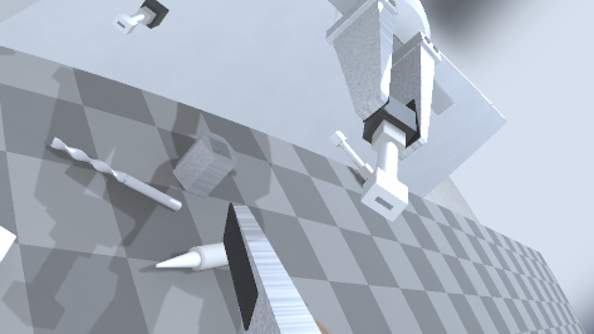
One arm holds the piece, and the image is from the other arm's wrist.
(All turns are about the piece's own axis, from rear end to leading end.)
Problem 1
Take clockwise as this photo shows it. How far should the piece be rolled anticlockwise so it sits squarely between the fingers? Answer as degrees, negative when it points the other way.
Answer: -16
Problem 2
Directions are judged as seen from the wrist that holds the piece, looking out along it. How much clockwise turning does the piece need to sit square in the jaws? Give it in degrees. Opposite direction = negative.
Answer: -16
